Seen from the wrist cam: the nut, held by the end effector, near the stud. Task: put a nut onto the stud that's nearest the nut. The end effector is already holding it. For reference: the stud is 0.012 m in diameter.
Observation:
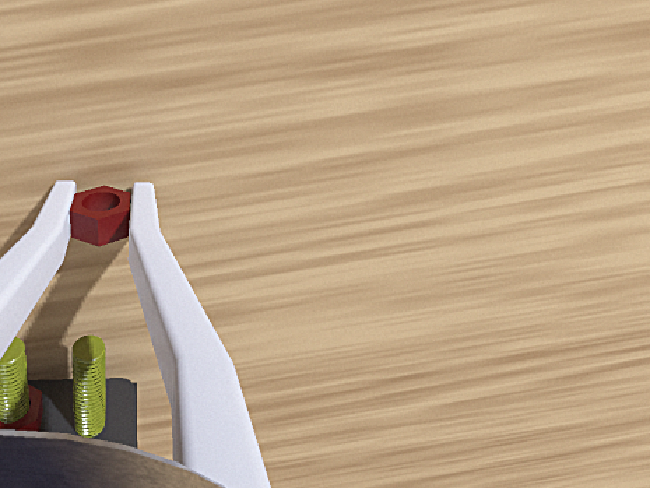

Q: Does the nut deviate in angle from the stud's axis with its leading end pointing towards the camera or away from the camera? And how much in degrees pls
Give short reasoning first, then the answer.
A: Leading end at (102, 228)
10 mm back along its center line: (101, 201)
If it were straight, that would be at (102, 202)
The difference has a component of 0.8 px away from the camera
At about 1.66 px/mm, that's 0.8 / 1.66 = 0.5 mm
Its rear end leans asin(0.5 / 10) = 3° that way, so its leading end points towards the camera
So: towards, 3°
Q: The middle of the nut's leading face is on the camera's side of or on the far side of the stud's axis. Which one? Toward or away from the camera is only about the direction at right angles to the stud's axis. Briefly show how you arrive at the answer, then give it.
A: Leading end at (102, 228), stud at (88, 347)
Gap along the axis ≈ 43.6 mm
Pushed straight on, it lands at (102, 327)
Its miss has a component of 18.3 px away from the camera
Scale that way ≈ 2.23 px/mm
Offset = 18.3 / 2.23 = 8.2 mm
So: far side
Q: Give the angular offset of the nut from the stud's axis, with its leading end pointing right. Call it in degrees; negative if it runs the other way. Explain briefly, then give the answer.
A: Leading end at (102, 228)
10 mm back along its center line: (101, 201)
If it were straight, that would be at (102, 202)
The difference has a component of 1.2 px left
At about 3.05 px/mm, that's 1.2 / 3.05 = 0.4 mm
Its rear end leans asin(0.4 / 10) = 2° that way, so its leading end points right
So: 2
